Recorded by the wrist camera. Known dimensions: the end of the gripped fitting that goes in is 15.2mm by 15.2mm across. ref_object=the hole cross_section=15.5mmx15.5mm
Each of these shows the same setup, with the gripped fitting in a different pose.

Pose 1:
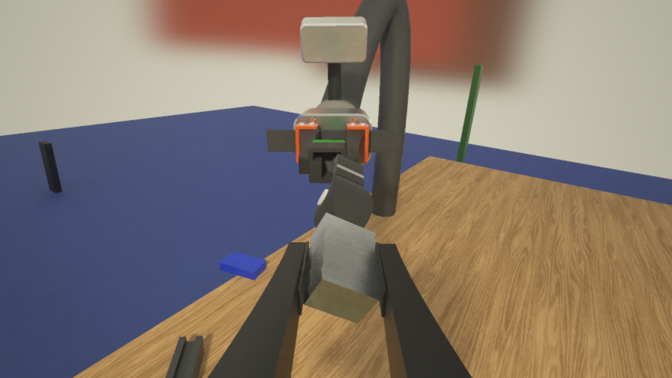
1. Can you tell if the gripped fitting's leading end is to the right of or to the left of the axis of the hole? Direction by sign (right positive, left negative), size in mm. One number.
9.4
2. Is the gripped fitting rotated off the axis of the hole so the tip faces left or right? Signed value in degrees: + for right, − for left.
1
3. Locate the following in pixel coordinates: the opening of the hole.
[326, 165]

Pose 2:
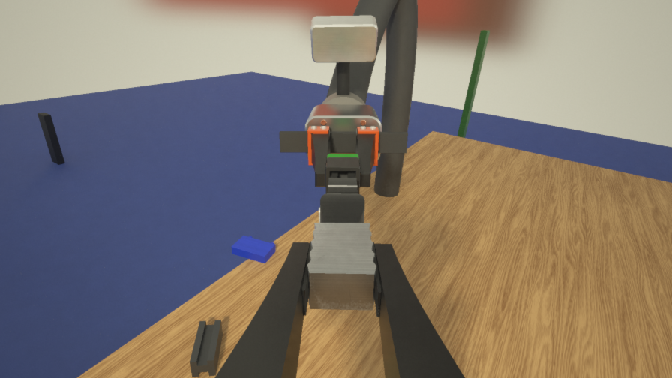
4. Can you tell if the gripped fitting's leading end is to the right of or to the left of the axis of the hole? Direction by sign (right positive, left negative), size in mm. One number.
0.0
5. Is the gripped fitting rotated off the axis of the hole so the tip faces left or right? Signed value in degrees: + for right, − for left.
0
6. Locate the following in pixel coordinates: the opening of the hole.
[342, 183]

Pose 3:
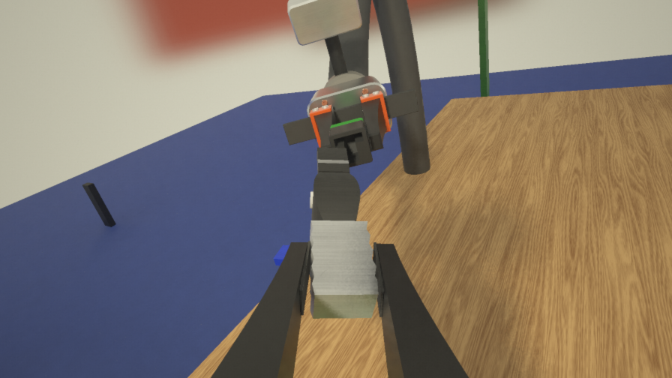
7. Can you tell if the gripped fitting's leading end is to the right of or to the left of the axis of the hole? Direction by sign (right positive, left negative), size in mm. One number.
-10.8
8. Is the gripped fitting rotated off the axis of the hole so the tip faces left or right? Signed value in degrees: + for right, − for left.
-5
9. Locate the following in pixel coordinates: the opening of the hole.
[351, 149]

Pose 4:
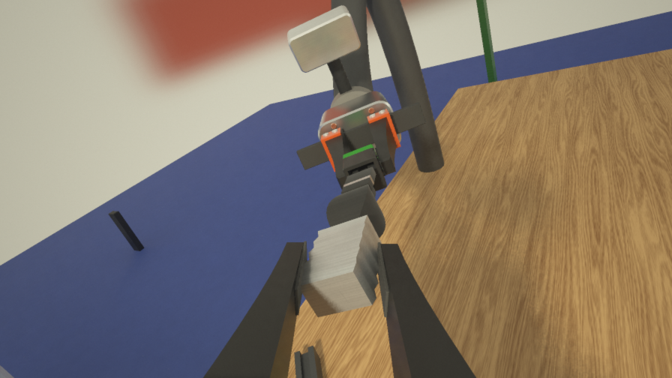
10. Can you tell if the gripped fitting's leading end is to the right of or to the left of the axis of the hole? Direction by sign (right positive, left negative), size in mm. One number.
0.0
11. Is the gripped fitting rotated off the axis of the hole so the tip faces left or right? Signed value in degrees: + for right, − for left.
11
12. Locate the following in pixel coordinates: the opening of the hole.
[365, 178]

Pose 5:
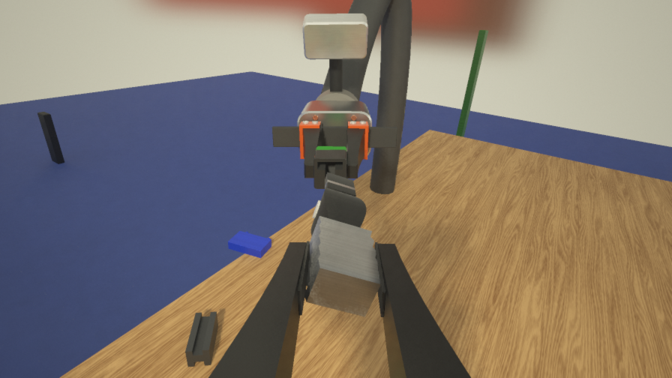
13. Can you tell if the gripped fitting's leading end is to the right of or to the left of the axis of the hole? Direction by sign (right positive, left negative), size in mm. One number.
4.1
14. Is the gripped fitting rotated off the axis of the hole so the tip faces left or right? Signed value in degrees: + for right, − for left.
-3
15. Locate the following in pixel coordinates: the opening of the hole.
[330, 174]

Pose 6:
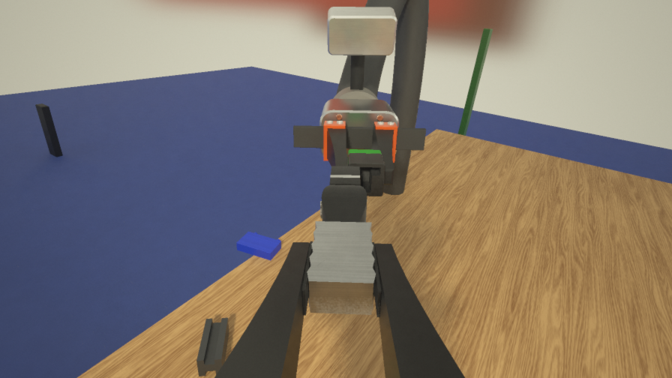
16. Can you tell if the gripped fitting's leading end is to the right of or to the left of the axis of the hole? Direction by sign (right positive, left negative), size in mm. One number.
-11.4
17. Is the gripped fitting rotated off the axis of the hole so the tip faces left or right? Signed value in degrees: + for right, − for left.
2
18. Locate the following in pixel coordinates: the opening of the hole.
[366, 180]

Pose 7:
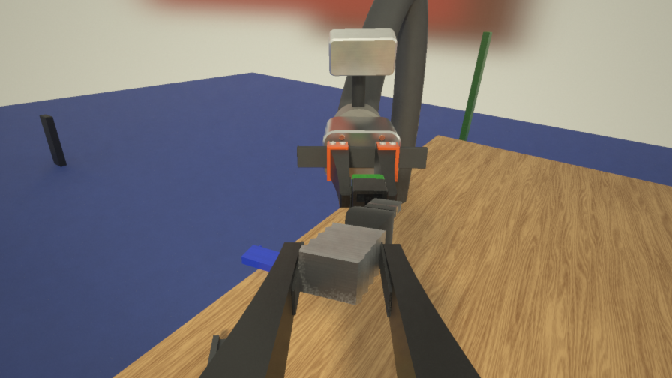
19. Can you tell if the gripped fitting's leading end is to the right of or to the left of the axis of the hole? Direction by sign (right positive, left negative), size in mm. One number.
8.9
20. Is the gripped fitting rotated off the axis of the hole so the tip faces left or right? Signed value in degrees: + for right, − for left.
17
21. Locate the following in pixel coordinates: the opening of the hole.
[369, 206]
